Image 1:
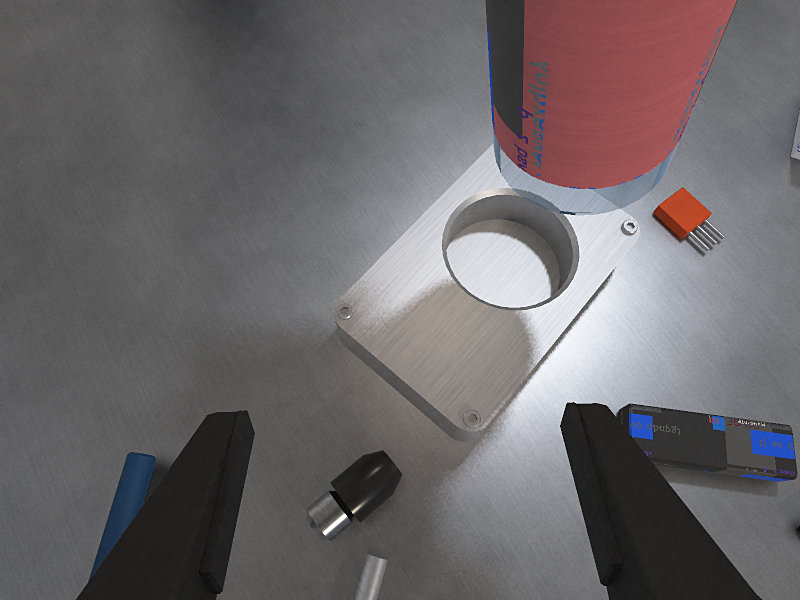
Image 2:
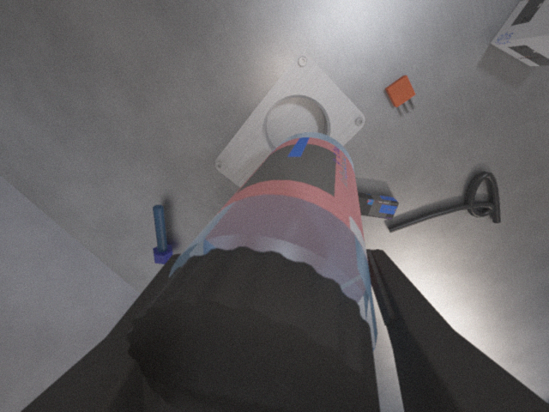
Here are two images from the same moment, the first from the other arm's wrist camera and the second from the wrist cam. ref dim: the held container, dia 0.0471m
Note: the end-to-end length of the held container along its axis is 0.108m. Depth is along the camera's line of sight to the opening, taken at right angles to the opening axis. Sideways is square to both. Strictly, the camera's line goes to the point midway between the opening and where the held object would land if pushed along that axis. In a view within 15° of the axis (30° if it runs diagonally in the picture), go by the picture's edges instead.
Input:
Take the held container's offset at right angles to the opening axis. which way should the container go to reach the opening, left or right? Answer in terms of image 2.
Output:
left
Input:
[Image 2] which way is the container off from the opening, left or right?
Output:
right
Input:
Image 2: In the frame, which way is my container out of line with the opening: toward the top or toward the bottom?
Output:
bottom
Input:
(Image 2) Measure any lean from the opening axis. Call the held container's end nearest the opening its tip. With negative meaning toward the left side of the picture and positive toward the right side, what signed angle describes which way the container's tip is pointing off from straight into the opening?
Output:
+11°
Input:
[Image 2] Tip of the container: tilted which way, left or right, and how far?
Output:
11° to the right
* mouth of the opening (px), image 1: [510, 246]
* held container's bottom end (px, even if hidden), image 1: [580, 144]
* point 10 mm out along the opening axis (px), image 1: [515, 234]
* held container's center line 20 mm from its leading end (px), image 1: [588, 94]
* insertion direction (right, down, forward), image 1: [-0.01, 0.38, 0.93]
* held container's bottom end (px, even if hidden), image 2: [309, 174]
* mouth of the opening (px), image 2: [296, 132]
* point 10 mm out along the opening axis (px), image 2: [296, 134]
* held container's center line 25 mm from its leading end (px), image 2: [303, 193]
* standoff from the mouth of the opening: 75 mm
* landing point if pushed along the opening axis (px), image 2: [301, 141]
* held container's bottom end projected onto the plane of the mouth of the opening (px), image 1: [524, 263]
